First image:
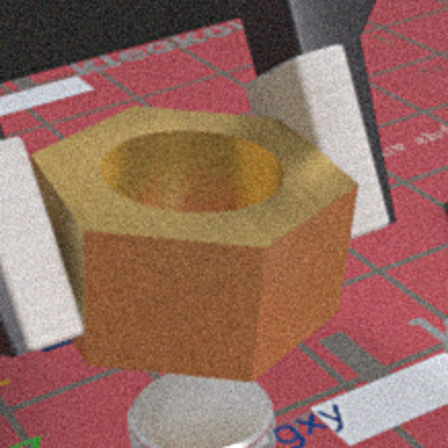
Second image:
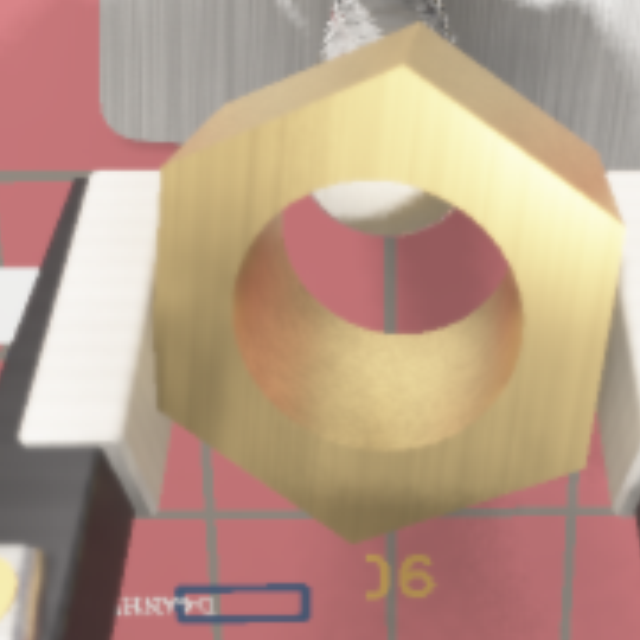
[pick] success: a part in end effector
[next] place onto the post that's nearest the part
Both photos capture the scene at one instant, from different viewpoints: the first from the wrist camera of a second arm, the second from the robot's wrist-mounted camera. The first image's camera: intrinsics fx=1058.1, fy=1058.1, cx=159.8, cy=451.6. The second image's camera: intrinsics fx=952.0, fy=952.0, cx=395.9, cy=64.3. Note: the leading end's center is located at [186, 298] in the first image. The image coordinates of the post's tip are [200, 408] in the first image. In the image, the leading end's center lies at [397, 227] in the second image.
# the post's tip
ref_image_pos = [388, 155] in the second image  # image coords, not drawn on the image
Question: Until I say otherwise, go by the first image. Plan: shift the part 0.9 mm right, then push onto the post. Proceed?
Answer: Not yet. Tilt the part's rear end 6° left, pivoting on its leading end. Then make that move, and push it straight on.
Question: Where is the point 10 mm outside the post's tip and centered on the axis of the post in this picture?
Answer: [196, 357]
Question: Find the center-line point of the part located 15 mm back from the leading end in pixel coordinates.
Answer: [190, 205]
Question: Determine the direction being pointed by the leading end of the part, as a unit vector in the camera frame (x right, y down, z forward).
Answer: [-0.03, 0.76, 0.65]
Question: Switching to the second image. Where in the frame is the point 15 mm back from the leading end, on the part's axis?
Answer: [382, 291]
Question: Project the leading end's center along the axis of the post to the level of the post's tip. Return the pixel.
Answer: [395, 157]
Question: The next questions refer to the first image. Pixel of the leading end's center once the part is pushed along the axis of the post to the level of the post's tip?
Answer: [194, 409]
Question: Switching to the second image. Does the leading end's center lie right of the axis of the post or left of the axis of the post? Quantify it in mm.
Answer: 0.9 mm right
